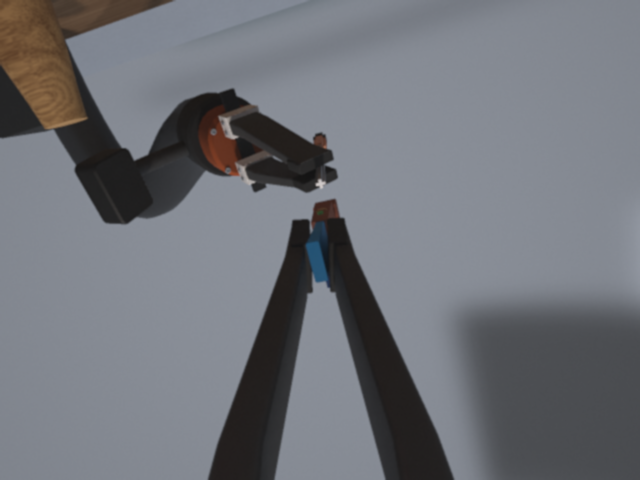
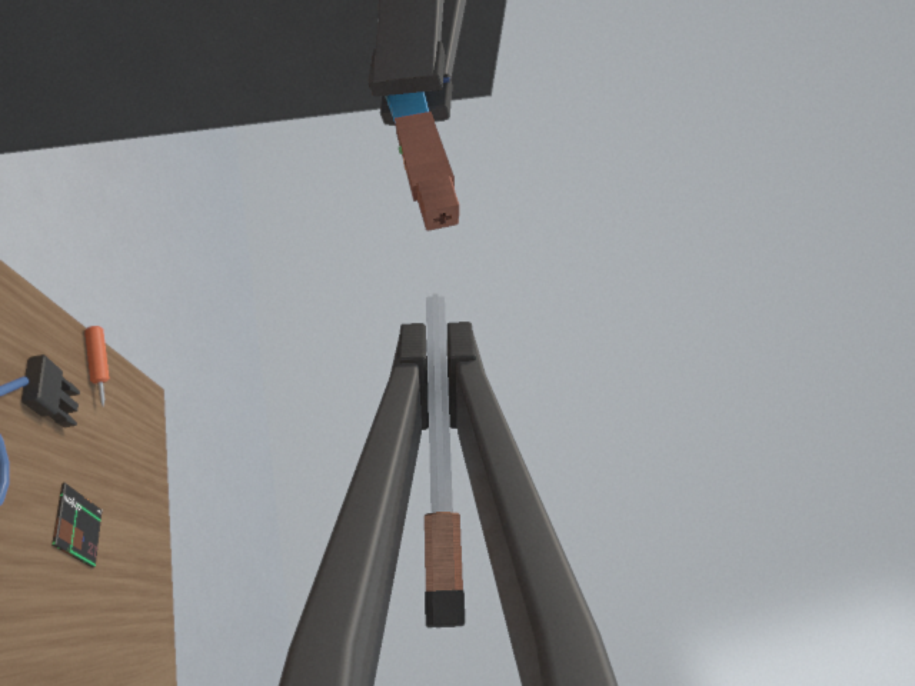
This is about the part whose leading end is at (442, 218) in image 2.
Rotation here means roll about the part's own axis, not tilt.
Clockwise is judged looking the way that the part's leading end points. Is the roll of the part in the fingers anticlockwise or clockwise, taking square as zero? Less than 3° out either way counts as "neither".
anticlockwise
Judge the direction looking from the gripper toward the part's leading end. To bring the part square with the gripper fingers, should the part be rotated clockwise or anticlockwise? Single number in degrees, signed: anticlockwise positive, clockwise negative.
-11.0
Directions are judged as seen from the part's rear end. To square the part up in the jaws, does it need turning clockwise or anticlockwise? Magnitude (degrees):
11.0° clockwise
